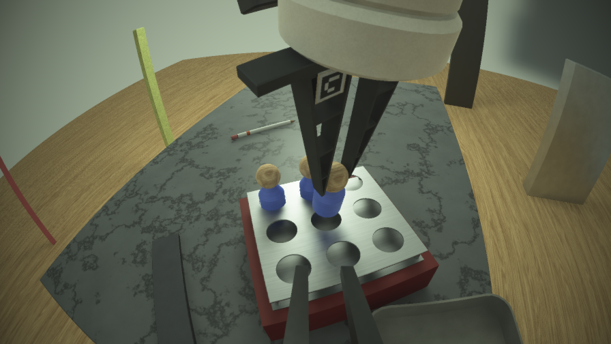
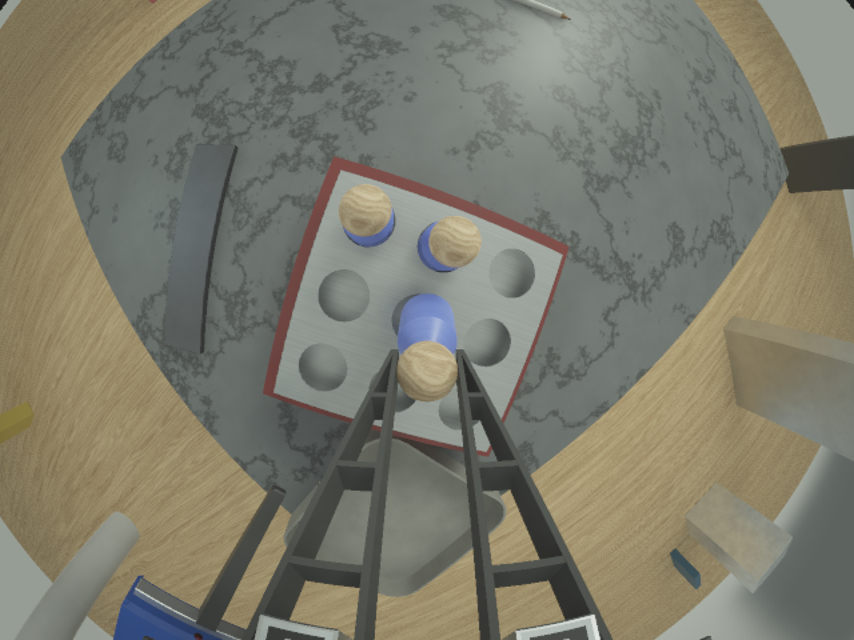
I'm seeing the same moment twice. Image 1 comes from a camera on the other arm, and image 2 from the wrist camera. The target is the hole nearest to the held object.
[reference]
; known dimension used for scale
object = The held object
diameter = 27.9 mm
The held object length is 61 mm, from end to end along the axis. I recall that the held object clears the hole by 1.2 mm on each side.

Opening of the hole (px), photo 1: [326, 219]
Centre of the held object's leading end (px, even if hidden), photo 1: [326, 204]
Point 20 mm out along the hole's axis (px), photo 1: [326, 204]
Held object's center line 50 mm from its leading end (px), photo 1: [333, 175]
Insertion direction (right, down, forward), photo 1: [0.05, 0.79, 0.61]
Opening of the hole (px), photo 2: [417, 320]
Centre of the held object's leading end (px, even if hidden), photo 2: [427, 317]
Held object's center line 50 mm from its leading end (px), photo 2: [427, 373]
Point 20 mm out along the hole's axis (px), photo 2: [421, 325]
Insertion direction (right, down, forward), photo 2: [-0.12, -0.16, 0.98]
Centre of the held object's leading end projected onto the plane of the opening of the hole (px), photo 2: [424, 313]
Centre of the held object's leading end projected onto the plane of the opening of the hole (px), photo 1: [326, 215]

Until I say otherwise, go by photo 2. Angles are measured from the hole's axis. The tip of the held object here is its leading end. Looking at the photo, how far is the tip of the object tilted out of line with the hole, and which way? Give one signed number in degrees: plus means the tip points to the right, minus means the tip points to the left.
6°

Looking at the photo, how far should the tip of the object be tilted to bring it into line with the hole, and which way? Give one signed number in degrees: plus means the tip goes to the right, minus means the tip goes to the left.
-6°

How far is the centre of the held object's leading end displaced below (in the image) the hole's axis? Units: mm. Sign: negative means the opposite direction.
-4

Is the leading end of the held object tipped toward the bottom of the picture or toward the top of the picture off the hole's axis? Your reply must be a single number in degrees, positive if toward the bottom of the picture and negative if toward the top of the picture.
-19

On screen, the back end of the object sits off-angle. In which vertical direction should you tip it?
Up

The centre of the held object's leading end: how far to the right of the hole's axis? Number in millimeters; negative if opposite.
4

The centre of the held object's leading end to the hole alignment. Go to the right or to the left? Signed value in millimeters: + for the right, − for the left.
-4

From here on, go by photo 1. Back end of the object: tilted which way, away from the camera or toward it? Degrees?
Toward the camera, 19°

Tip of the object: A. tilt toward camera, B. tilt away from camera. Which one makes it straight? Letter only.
A
